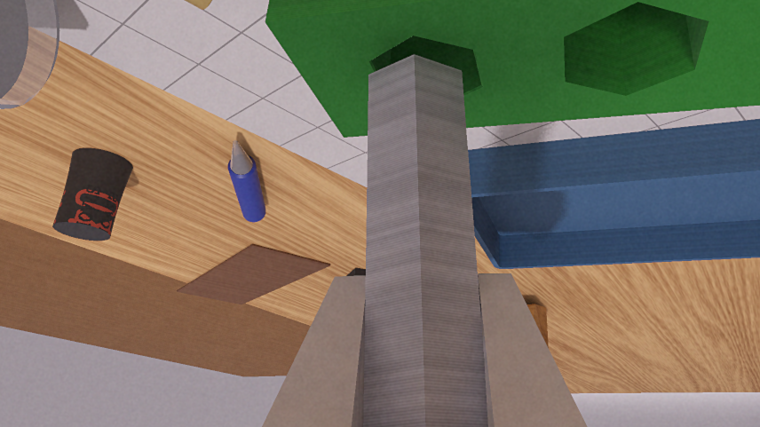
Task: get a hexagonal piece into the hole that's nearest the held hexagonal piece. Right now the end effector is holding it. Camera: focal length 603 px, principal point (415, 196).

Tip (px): (416, 89)
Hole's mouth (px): (427, 74)
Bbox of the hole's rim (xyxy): [373, 38, 480, 104]
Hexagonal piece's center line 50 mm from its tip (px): (423, 333)
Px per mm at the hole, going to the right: 4.8
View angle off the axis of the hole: 54°
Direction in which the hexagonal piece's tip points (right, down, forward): [-0.02, -0.88, 0.47]
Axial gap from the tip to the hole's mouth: 5.6 mm
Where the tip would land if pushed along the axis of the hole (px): (417, 66)
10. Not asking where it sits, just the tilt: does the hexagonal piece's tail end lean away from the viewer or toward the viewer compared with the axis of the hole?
Toward
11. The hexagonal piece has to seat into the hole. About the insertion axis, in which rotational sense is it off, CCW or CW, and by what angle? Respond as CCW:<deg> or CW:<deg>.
CW:12
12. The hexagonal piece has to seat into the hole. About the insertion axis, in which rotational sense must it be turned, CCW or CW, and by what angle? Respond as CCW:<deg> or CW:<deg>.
CCW:12
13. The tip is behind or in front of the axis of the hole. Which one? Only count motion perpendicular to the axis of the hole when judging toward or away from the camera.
In front
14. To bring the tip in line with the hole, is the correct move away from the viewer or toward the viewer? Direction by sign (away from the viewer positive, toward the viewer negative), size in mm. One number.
+2.5
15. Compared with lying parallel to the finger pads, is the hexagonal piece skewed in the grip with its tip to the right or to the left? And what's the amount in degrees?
Left, 1°
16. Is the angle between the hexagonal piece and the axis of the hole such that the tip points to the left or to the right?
Left
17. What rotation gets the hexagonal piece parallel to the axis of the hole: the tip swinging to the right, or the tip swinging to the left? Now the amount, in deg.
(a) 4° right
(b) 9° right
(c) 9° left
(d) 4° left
a
